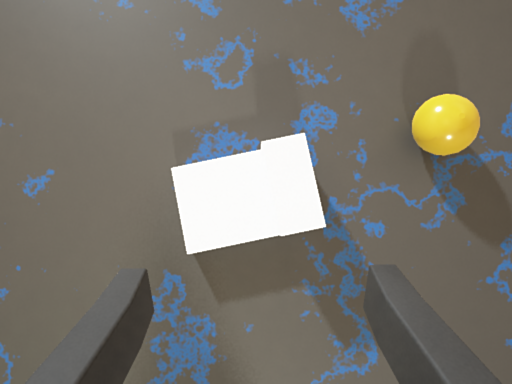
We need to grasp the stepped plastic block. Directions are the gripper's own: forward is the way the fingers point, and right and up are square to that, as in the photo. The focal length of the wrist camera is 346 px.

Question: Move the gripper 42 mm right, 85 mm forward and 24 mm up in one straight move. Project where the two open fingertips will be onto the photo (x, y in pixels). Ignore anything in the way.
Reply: (265, 148) and (402, 146)

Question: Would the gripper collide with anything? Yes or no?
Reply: No
